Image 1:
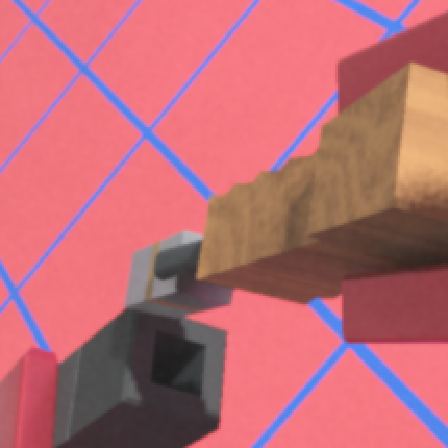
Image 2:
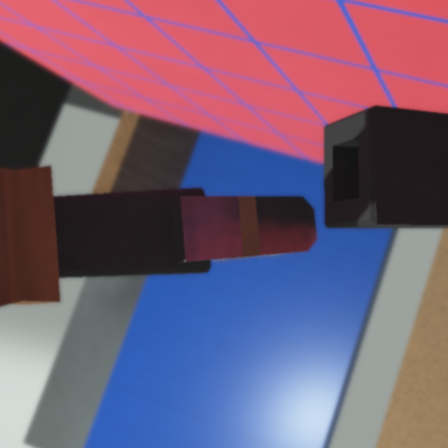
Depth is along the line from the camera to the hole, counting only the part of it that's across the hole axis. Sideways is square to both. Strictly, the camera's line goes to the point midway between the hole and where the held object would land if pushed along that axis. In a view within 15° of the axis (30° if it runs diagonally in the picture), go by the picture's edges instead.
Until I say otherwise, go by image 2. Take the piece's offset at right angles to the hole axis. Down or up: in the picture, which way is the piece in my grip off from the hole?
down
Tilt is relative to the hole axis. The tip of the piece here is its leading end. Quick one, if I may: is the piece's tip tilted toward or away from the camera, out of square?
Away
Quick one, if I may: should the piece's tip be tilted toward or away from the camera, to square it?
Toward
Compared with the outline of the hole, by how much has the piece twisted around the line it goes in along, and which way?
Anticlockwise, 4°.
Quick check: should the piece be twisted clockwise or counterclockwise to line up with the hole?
clockwise
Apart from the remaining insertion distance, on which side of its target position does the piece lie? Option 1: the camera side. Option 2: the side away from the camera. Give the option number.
2
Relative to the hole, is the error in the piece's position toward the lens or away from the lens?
Away from the lens
